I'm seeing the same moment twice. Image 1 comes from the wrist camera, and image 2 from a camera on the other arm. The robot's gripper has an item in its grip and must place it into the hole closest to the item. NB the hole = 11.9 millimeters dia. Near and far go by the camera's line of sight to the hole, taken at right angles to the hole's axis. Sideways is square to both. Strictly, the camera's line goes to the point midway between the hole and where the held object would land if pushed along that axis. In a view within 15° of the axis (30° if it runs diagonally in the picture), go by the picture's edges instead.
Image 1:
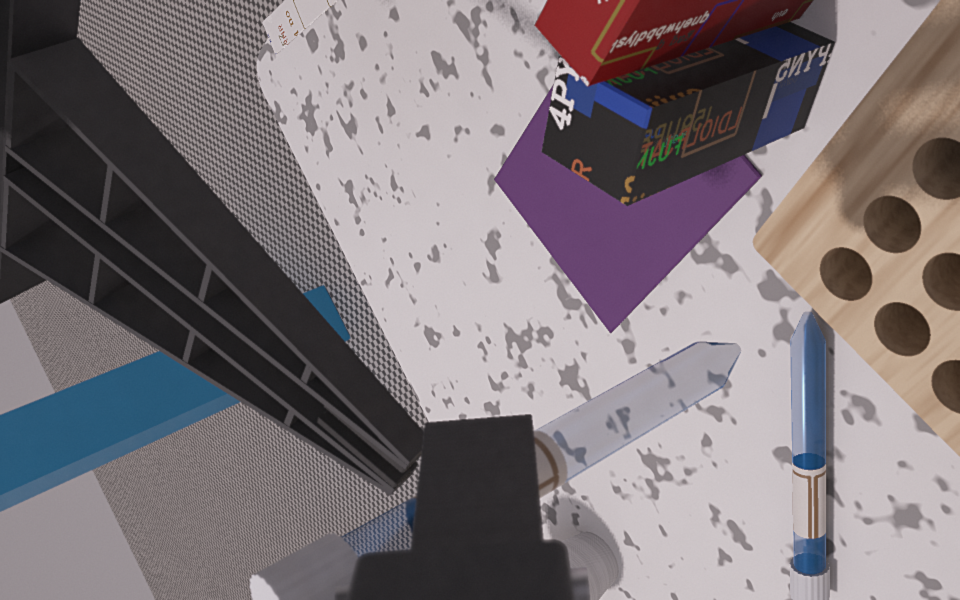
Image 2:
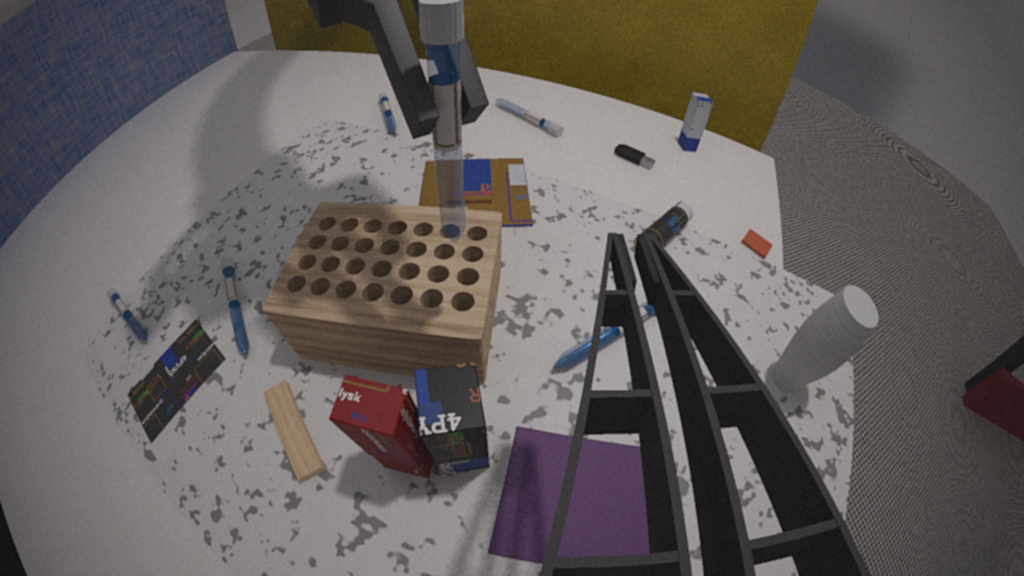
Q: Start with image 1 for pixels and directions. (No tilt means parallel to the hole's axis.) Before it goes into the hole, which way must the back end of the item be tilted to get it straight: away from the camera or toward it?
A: The back end must be tilted 2.0° toward the camera.

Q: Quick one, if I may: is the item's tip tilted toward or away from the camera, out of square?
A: Toward

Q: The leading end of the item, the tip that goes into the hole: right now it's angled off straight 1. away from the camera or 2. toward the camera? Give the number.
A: 2

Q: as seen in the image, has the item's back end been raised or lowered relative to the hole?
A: it's been raised.

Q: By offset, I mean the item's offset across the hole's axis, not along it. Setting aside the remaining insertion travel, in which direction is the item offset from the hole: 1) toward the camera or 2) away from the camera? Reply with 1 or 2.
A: 1

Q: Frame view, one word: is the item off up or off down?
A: down

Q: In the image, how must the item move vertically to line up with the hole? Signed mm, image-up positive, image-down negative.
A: +1.0 mm

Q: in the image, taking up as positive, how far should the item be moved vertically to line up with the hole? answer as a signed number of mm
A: +1.0 mm
